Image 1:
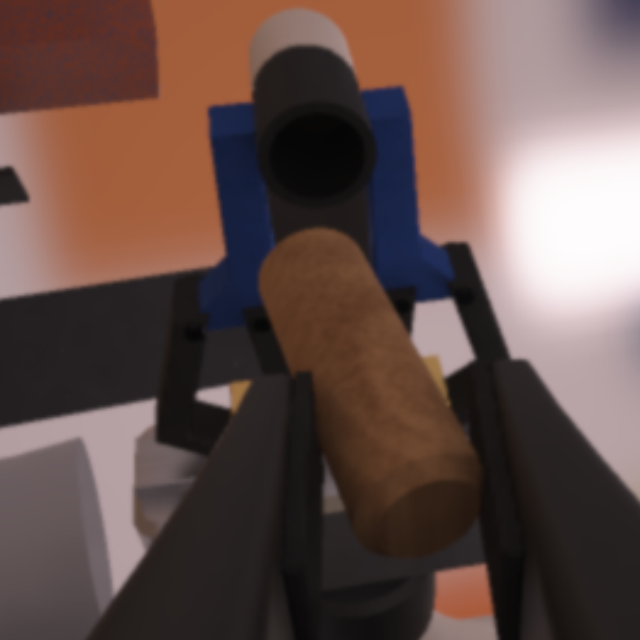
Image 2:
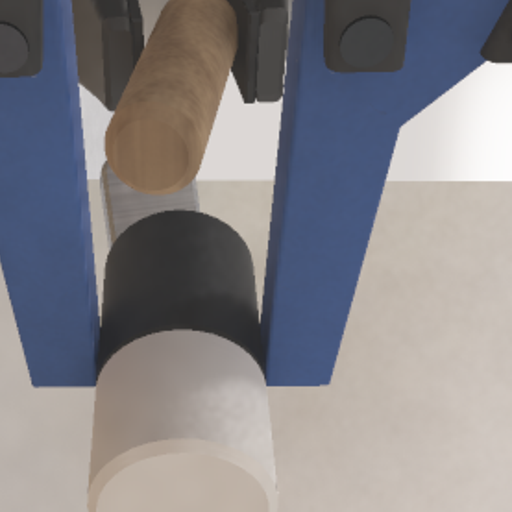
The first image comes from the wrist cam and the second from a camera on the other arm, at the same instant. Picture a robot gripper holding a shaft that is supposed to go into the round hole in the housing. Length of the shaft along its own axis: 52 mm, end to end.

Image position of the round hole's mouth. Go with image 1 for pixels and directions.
(317, 157)

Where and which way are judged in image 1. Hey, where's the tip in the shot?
(308, 268)

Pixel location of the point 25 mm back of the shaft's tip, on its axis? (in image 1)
(357, 369)

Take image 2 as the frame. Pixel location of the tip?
(150, 155)

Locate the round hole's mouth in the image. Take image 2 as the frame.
(179, 275)

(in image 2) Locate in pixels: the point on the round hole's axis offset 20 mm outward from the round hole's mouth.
(177, 201)

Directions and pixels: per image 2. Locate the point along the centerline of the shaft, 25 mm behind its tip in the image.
(176, 88)

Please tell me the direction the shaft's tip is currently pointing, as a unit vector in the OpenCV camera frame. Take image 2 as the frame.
[-0.19, 0.71, -0.68]

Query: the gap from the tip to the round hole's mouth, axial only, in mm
30.2

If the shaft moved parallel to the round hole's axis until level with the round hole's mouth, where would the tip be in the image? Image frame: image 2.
(148, 262)

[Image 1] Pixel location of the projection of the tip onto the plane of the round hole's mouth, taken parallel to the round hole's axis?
(294, 171)

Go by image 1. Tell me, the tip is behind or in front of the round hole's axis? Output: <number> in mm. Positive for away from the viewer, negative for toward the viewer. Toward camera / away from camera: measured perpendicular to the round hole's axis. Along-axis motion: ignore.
+2.1

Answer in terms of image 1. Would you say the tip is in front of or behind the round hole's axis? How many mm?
2.1 mm behind

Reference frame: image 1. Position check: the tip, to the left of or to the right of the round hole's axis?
left

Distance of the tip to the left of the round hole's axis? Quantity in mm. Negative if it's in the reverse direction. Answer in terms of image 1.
+4.4

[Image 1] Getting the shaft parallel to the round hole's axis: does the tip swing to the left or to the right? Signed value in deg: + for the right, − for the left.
+10

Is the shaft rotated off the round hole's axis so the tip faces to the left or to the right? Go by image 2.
left

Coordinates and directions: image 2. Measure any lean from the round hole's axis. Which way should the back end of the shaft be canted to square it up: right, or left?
It should be canted left.
